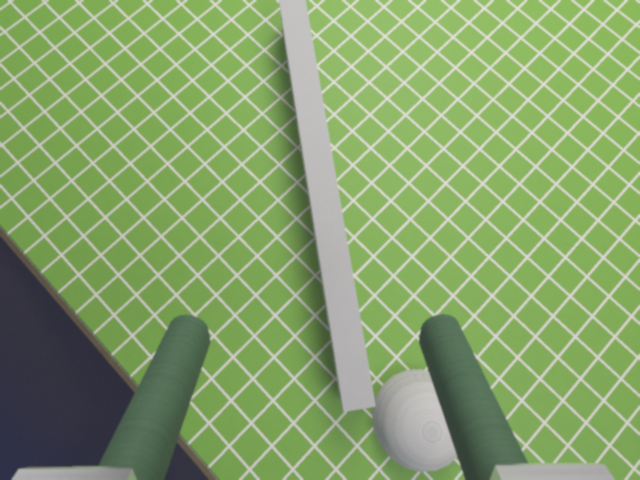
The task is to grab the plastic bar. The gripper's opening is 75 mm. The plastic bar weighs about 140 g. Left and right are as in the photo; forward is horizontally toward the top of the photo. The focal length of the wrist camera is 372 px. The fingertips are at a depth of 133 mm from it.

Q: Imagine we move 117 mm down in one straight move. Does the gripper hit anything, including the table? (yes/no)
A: yes
